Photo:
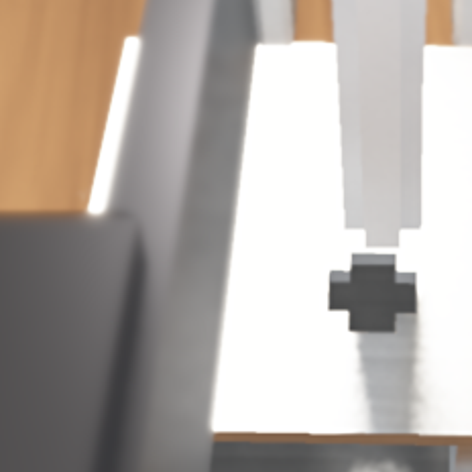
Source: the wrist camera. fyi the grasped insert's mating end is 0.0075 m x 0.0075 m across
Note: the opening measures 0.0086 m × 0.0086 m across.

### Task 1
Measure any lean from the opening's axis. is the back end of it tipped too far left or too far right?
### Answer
left
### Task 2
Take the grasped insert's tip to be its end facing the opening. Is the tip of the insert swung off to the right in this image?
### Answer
Yes.
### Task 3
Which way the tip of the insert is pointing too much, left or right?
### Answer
It points too much to the right.
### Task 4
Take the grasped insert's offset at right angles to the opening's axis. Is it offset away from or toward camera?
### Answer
Away
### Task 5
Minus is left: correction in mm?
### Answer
-0.7 mm
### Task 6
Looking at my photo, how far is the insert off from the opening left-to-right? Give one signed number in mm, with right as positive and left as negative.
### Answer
+0.7 mm
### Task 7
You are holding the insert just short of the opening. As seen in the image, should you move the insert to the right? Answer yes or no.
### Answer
No
